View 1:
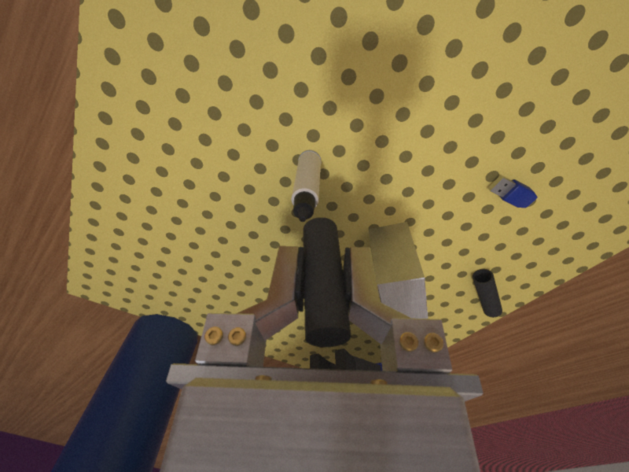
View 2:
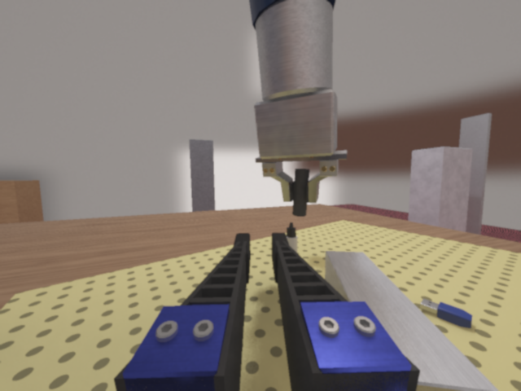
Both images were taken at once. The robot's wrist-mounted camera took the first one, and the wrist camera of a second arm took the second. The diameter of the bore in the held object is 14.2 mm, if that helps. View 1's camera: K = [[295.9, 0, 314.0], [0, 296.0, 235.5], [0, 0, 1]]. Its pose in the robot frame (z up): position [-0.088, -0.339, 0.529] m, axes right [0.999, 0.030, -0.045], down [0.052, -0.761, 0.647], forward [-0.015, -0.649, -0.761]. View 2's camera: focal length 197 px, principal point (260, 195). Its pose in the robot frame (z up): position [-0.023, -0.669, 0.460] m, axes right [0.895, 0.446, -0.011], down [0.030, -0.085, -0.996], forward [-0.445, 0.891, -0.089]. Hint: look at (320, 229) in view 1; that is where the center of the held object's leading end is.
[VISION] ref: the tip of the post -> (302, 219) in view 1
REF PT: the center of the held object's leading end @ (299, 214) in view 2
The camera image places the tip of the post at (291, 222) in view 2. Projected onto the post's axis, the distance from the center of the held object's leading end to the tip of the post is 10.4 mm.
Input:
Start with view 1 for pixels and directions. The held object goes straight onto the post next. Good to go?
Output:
No. Swing the held object's tail end 5° left and 6° closer to the camera, pivoting on its leading end. Shift the held object 9.4 mm left and 2.5 mm farther from the camera. Then guide it straight on.

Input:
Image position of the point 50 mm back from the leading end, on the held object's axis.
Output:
(327, 322)

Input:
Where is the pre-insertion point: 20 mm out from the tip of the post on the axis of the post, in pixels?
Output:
(299, 244)

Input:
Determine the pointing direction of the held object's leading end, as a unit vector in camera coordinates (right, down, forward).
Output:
[-0.04, -0.73, 0.69]

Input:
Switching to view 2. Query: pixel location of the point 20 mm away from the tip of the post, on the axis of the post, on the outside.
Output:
(291, 206)

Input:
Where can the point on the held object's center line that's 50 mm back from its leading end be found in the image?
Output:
(301, 174)

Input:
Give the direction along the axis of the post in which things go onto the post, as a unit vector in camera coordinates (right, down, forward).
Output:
[0.01, 1.00, 0.09]

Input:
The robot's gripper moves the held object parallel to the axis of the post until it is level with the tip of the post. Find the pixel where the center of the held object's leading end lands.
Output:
(299, 222)

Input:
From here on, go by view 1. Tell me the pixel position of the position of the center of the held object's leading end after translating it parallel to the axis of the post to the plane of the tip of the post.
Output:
(320, 217)

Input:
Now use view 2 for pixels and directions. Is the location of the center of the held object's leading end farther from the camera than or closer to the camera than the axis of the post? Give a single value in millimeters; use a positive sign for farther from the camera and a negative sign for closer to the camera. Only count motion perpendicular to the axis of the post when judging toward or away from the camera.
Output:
-0.7
